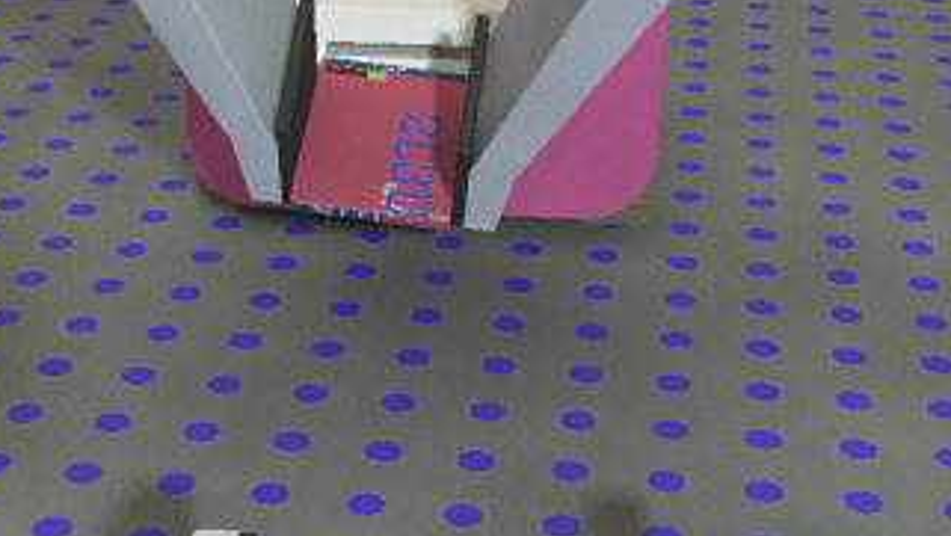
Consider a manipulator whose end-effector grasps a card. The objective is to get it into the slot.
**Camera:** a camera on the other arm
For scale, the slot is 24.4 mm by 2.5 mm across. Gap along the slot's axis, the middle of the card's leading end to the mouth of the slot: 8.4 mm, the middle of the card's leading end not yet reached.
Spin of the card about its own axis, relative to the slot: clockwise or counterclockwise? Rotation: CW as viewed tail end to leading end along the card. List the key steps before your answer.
Across its leading end, its midline runs from (322, 60) to (470, 79)
Matched to the slot, that would run from (322, 64) to (471, 75)
So it's rolled about 5° clockwise
Final answer: Clockwise

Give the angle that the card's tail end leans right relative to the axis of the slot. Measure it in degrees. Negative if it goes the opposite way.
-1

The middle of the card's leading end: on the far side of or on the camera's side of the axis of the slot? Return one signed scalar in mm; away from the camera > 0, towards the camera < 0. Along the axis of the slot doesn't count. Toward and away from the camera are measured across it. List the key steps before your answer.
Leading end at (396, 69), slot at (400, 50)
Gap along the axis ≈ 8.4 mm
Pushed straight in, it lands at (399, 50)
Its miss has a component of 0.1 px away from the camera
Scale that way ≈ 5.7 px/mm
Offset = 0.1 / 5.7 = 0.0 mm
Final answer: 0.0

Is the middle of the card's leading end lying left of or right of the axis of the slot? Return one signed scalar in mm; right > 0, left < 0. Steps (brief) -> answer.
Leading end at (396, 69), slot at (400, 50)
Gap along the axis ≈ 8.4 mm
Pushed straight in, it lands at (399, 50)
Its miss has a component of 0.3 px left
Scale that way ≈ 6.08 px/mm
Offset = 0.3 / 6.08 = 0.0 mm
Final answer: 0.0

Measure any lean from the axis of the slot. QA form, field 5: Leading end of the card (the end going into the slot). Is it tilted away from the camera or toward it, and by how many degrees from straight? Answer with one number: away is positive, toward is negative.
-22°

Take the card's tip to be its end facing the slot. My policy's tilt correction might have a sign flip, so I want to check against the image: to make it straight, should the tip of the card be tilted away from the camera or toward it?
The tip should be tilted away from the camera.
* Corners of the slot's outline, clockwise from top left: (326, 41), (474, 46), (474, 60), (326, 55)
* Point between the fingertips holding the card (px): (382, 149)
